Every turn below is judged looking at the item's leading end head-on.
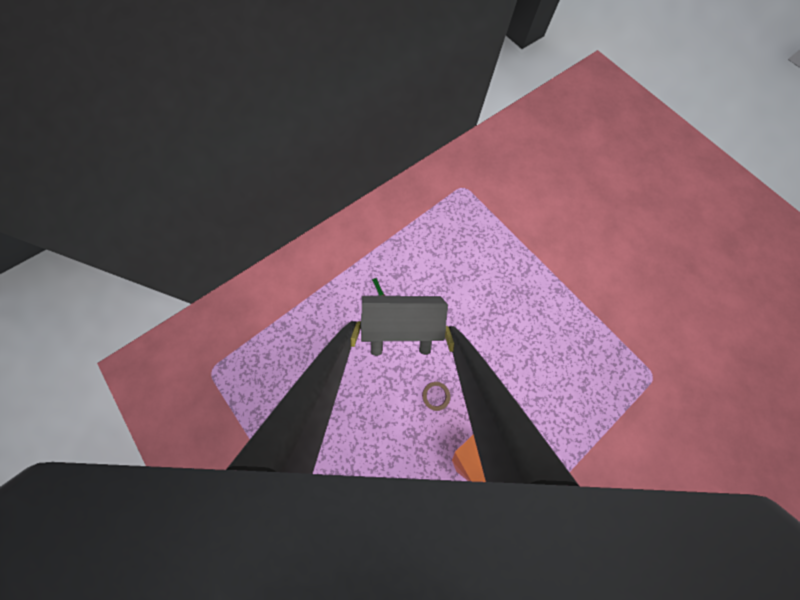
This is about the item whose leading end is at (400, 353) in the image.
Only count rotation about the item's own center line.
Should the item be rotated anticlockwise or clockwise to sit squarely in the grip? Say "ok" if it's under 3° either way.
anticlockwise
